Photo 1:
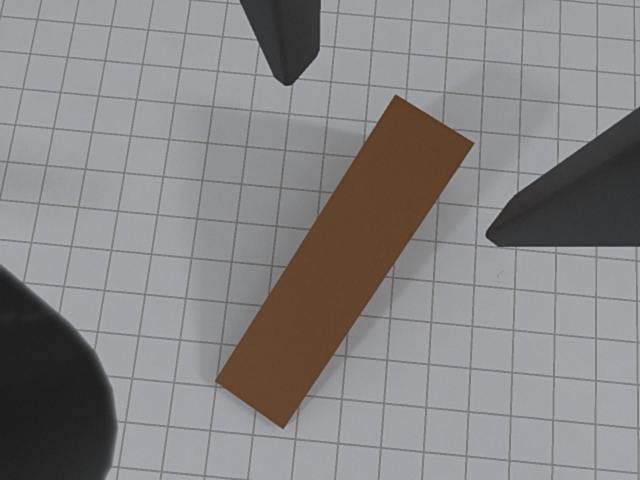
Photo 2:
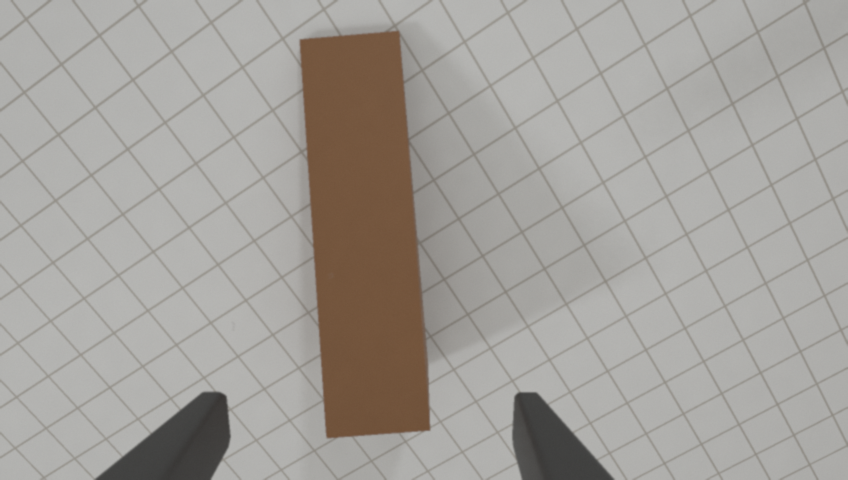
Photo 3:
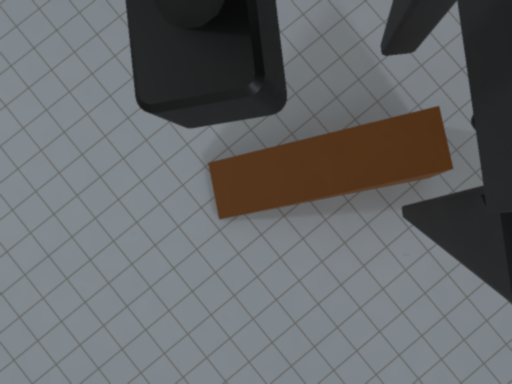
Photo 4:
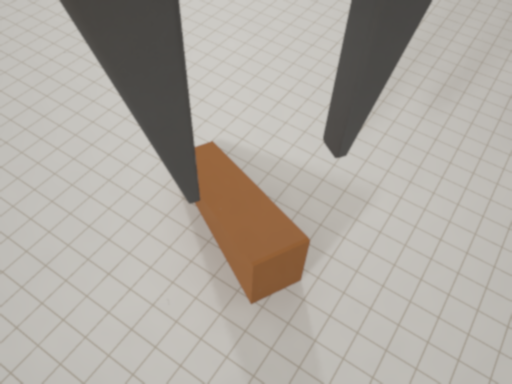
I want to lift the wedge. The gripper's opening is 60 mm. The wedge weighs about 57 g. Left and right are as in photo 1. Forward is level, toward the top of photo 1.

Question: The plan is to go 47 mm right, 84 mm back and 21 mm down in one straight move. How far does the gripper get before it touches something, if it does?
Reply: All the way
